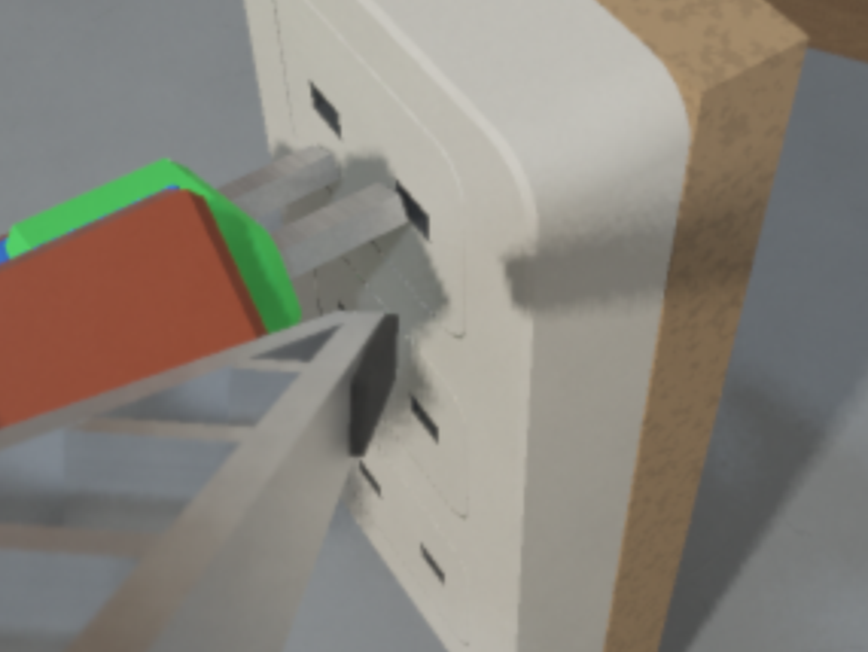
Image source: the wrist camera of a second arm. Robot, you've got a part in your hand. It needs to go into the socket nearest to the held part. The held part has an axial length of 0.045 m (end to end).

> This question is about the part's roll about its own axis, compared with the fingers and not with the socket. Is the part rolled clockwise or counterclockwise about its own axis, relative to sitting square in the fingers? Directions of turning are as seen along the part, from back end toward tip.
clockwise
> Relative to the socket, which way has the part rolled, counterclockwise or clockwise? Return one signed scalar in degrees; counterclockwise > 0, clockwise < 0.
27
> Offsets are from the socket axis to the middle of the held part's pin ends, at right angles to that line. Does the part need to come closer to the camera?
Yes.
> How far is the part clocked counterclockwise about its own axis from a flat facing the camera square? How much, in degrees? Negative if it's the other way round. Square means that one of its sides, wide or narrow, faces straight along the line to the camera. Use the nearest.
-23
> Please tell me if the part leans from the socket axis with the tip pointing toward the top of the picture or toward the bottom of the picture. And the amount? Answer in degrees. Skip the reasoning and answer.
1° down
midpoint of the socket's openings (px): [367, 158]
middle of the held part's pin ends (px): [361, 178]
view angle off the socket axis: 71°
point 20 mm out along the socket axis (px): [234, 223]
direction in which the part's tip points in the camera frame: [0.84, -0.43, 0.33]
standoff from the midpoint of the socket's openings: 0.6 mm
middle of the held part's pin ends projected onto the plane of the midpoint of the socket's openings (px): [365, 177]
